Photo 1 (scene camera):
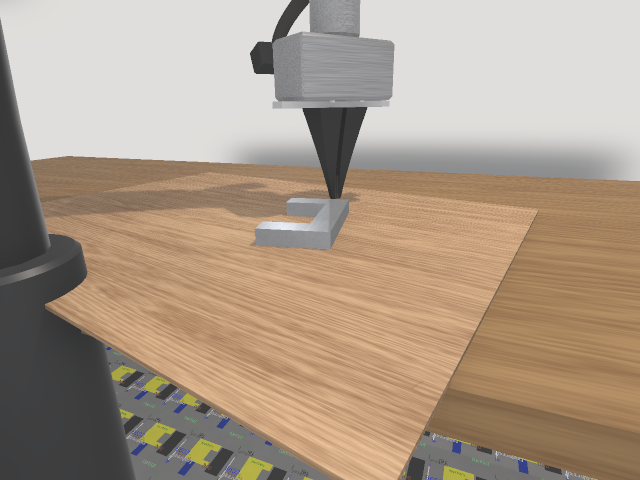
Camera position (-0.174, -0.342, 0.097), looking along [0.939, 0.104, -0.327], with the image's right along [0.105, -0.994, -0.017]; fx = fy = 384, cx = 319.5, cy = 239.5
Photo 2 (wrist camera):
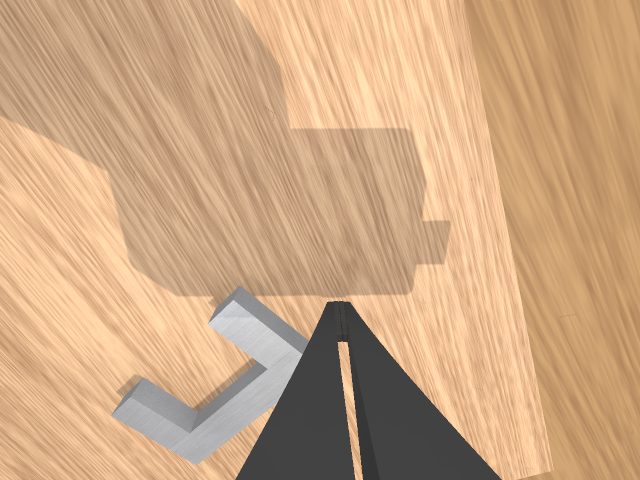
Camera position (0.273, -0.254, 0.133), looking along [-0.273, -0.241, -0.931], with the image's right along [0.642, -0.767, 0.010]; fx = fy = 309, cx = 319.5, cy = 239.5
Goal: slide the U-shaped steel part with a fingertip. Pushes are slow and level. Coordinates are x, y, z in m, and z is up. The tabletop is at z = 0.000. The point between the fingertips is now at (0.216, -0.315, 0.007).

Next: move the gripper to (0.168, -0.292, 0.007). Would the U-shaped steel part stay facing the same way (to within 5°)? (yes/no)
no

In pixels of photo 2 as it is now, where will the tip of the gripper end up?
(240, 341)

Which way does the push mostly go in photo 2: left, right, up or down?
left
